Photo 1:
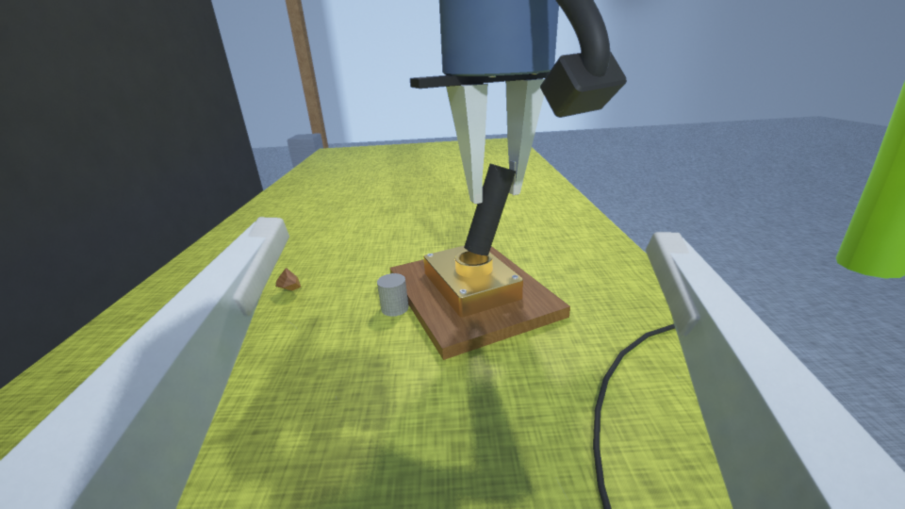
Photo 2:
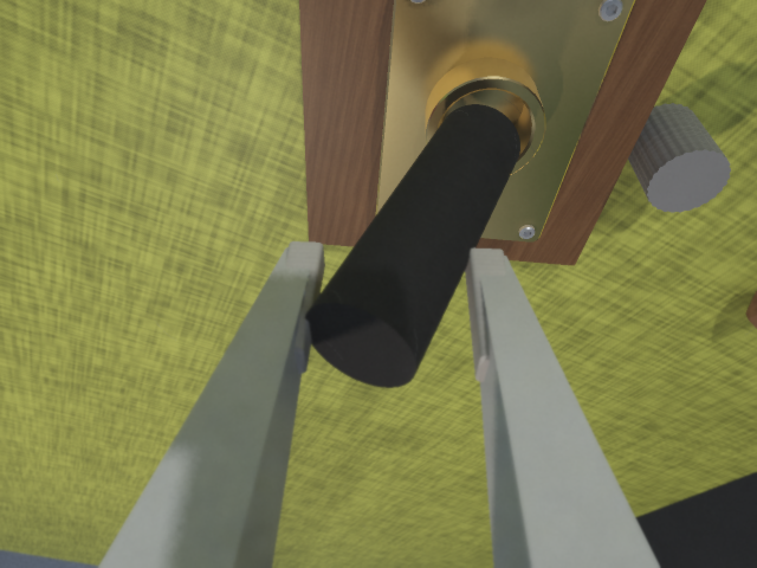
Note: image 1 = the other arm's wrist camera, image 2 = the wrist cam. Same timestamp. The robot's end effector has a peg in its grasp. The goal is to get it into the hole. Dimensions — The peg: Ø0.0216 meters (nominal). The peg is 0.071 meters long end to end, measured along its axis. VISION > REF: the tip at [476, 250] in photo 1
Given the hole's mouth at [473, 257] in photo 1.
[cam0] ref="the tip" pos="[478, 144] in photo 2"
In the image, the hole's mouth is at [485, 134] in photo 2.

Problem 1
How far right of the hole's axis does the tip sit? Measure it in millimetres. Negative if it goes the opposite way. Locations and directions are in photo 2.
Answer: -2.1
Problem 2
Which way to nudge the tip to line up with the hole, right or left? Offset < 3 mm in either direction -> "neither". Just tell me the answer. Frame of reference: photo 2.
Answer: neither
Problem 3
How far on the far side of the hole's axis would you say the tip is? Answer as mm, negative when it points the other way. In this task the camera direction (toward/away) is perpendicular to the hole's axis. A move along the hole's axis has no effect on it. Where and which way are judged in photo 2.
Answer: -1.1
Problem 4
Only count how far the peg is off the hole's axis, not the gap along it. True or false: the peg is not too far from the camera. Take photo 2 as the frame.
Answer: True
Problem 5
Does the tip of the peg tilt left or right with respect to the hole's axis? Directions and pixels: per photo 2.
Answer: right
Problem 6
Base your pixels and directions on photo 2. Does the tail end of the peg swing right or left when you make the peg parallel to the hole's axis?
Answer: right
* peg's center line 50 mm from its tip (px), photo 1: [494, 192]
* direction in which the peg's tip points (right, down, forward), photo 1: [-0.28, 0.92, 0.27]
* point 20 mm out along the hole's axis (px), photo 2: [492, 179]
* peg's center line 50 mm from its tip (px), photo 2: [403, 270]
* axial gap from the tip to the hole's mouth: 5.5 mm
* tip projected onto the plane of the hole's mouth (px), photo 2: [476, 132]
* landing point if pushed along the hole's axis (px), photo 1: [476, 256]
